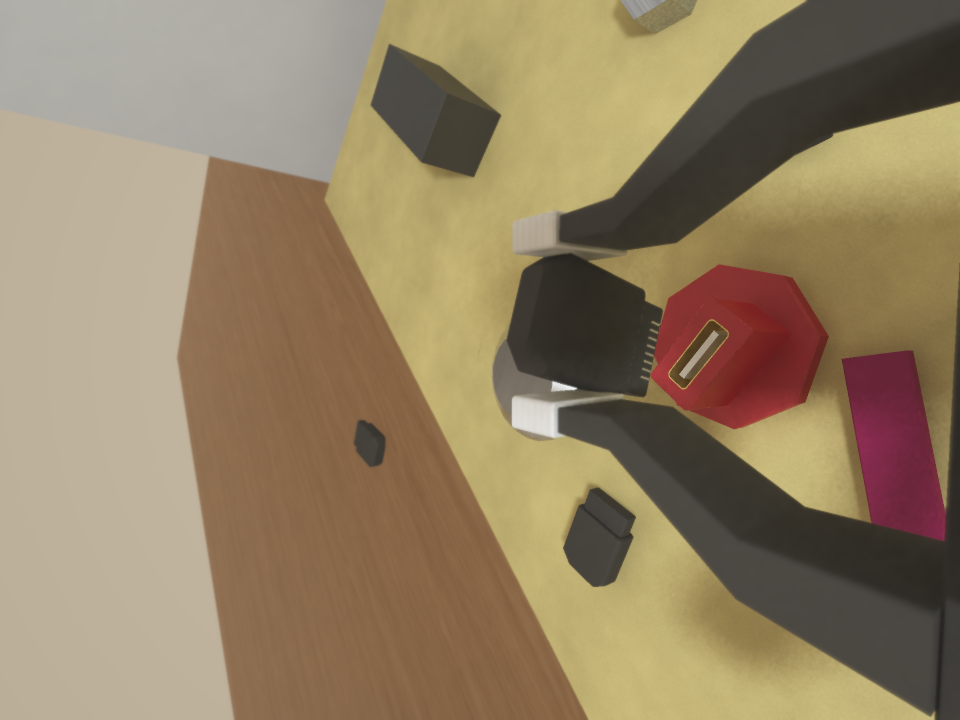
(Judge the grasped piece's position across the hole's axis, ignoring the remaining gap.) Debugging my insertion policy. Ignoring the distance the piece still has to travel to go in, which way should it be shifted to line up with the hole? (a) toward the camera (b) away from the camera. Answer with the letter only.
b
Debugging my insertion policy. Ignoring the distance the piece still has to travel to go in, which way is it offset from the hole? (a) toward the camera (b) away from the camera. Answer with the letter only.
a
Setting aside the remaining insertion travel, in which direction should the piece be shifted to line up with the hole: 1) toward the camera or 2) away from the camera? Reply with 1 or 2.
2
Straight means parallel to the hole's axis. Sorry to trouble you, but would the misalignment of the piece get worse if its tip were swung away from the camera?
No
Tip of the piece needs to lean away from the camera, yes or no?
Yes
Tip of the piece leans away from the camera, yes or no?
No
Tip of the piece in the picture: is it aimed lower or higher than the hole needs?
lower
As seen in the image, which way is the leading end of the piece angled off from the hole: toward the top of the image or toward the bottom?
bottom
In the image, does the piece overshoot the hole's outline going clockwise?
No.
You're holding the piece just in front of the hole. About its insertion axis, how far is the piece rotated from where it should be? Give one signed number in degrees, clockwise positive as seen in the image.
-37°
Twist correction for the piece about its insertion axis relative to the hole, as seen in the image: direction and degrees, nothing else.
clockwise 37°
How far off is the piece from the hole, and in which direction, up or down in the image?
1 mm up
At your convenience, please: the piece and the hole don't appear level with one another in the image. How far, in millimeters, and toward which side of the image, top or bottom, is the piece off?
Toward the top, 1 mm
